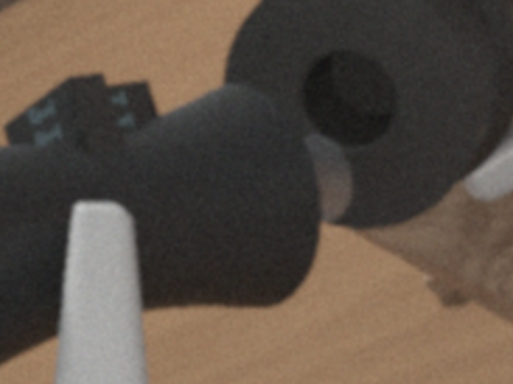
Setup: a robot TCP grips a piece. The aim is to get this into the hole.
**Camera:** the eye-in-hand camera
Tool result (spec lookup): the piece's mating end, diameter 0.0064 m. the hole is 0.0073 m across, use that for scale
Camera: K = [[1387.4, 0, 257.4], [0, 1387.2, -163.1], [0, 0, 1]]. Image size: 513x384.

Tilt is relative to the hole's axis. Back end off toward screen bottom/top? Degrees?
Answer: Toward screen top, 6°

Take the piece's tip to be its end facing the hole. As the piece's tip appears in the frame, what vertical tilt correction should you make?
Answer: Tip tilted up

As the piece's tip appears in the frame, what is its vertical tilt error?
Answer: Tip tilted down

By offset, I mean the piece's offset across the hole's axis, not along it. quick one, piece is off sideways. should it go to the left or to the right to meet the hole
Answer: to the right

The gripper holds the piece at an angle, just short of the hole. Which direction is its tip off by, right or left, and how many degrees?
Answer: Right, 28 degrees

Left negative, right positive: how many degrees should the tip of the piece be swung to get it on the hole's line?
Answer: -28°

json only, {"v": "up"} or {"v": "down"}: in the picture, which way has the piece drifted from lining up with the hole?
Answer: {"v": "down"}

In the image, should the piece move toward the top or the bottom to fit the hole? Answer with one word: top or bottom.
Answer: top
